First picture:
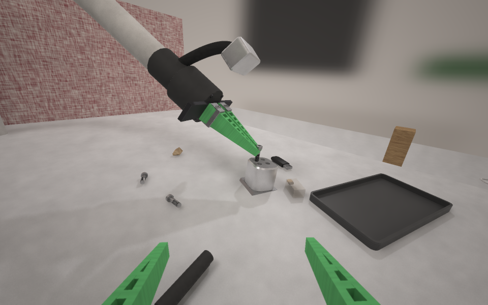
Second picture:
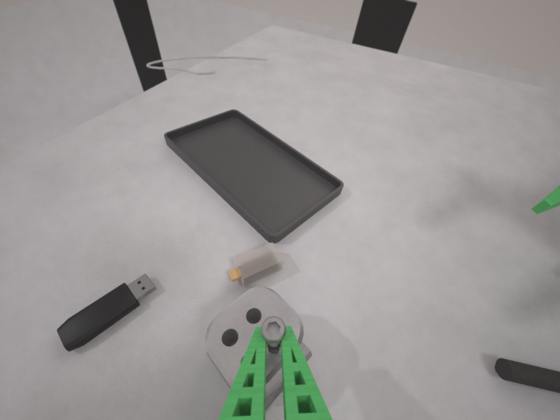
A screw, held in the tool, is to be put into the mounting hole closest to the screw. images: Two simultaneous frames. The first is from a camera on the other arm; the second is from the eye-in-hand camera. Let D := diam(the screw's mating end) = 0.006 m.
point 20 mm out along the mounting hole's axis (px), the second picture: x=273, y=322
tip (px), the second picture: x=273, y=347
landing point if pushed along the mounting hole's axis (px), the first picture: x=256, y=162
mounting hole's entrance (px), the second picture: x=273, y=338
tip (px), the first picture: x=256, y=161
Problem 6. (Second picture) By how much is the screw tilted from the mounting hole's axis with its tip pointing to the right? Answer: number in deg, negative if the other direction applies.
0.0
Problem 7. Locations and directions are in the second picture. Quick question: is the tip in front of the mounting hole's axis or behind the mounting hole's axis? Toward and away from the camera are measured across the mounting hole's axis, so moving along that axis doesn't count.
in front
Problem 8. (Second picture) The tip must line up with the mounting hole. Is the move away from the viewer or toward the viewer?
away
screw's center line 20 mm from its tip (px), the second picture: x=273, y=331
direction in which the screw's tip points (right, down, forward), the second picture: [-0.02, 0.70, 0.72]
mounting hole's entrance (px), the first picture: x=259, y=163
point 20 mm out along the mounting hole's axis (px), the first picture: x=261, y=150
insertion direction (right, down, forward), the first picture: [-0.15, 0.93, 0.33]
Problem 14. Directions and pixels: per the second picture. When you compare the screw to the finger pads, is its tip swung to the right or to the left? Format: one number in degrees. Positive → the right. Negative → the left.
0.0
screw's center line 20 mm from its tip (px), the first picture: x=259, y=147
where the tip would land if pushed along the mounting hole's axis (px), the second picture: x=273, y=349
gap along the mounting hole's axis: 2.8 mm
